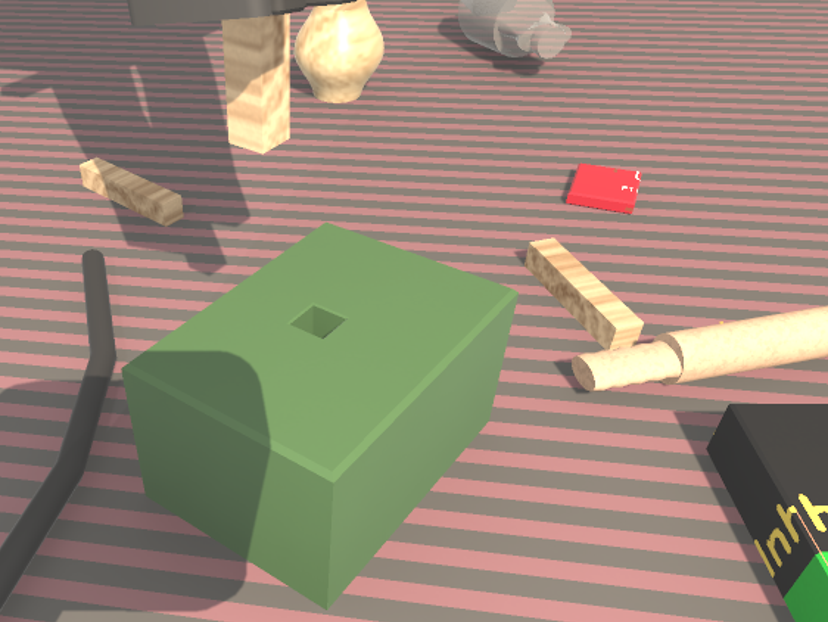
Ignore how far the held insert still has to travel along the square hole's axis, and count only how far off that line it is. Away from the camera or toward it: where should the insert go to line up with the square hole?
Toward it

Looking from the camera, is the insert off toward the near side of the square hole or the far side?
Far side

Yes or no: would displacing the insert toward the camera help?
Yes

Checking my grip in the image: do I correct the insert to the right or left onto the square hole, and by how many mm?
Right, 9.9 mm

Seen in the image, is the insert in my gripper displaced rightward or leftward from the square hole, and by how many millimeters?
Leftward, 9.9 mm
